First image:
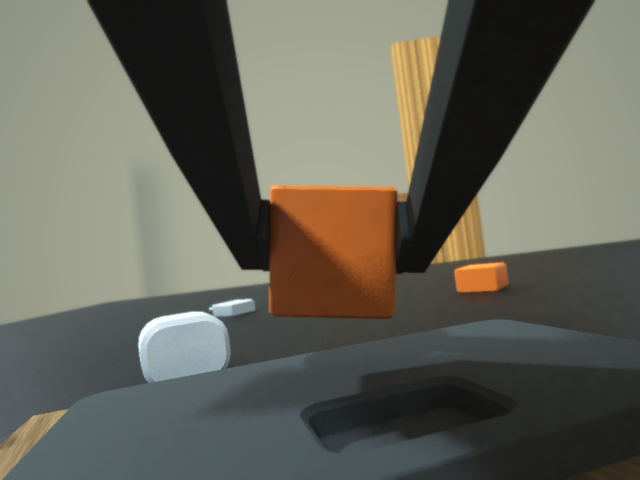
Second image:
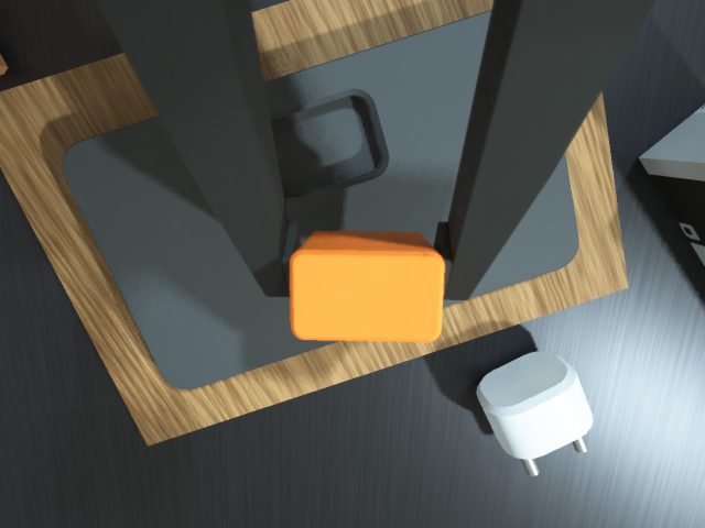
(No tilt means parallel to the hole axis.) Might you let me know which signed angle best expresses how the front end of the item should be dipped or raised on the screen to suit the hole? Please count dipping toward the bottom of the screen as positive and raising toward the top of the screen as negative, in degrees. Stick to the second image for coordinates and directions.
-5°
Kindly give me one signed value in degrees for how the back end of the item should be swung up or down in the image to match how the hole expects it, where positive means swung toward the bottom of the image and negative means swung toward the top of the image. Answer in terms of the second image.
+5°
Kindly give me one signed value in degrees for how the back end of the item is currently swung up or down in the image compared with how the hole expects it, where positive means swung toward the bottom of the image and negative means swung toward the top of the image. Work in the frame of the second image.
-5°
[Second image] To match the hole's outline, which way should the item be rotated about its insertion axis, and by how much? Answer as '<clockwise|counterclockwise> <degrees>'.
counterclockwise 18
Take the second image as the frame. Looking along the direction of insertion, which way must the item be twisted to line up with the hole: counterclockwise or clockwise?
counterclockwise
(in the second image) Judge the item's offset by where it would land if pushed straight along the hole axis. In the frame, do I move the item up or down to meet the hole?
up
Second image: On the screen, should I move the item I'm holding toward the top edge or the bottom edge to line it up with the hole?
top
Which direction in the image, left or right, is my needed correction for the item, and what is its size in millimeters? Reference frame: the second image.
Left, 11.4 mm
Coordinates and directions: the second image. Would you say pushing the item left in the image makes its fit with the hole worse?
No
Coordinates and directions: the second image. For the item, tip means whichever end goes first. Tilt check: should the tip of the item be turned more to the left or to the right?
left
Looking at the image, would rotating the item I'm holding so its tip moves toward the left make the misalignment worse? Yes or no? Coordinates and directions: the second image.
No
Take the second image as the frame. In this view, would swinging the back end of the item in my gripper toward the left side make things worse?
Yes
